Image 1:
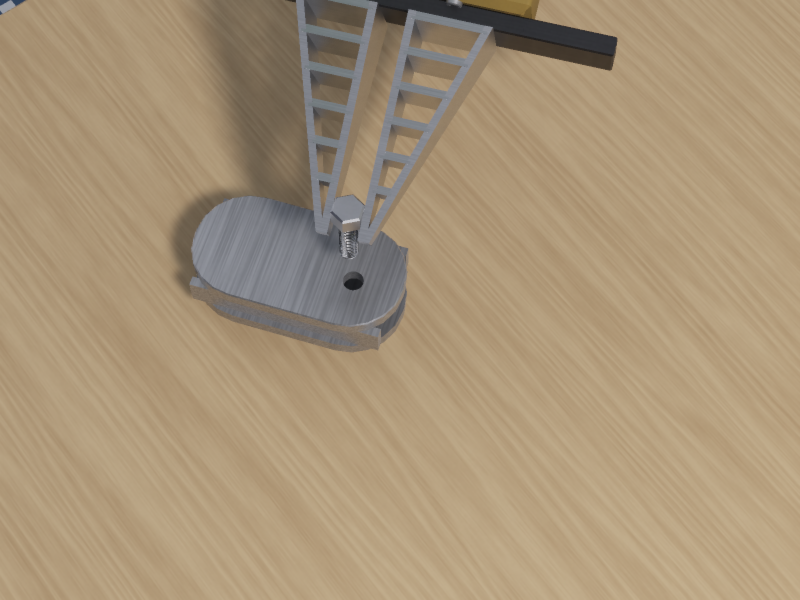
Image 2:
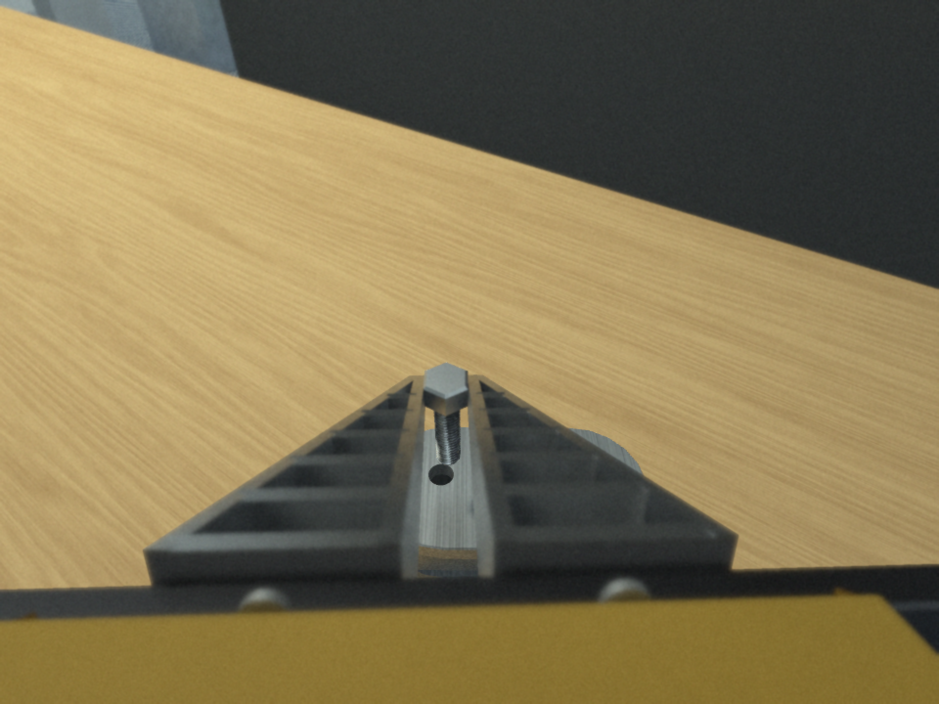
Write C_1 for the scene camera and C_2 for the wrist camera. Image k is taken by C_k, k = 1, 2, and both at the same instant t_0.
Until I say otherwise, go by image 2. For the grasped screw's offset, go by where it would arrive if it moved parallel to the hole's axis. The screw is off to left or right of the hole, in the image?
Right
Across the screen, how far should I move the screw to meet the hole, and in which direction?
2 mm to the left
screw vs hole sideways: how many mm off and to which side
2 mm, right
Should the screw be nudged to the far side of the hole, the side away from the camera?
Yes
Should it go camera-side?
No.
